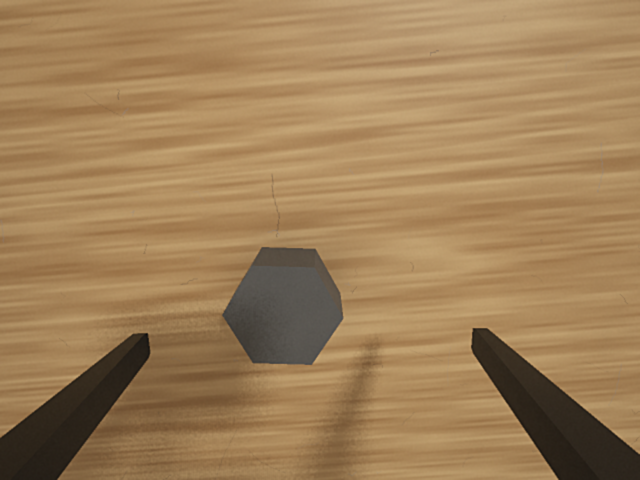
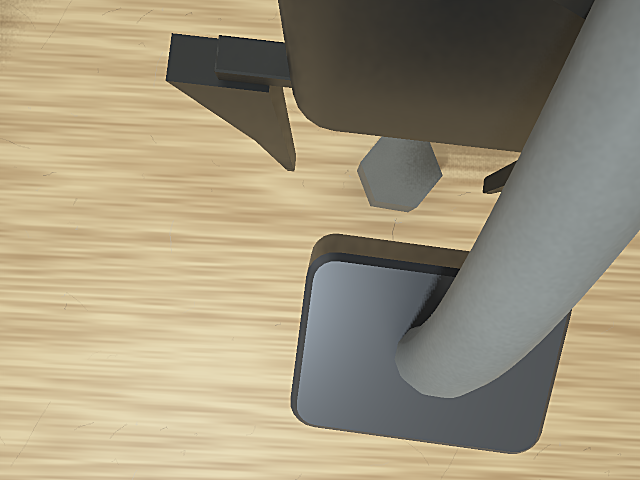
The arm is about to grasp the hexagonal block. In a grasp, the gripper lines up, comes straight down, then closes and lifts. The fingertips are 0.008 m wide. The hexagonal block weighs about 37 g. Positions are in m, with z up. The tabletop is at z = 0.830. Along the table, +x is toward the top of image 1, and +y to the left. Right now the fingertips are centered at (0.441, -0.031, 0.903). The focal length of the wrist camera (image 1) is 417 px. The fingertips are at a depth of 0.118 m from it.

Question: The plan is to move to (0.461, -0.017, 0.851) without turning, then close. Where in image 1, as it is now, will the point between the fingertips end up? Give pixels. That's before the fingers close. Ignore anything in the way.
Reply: (277, 231)

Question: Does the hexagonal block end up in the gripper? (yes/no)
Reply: no
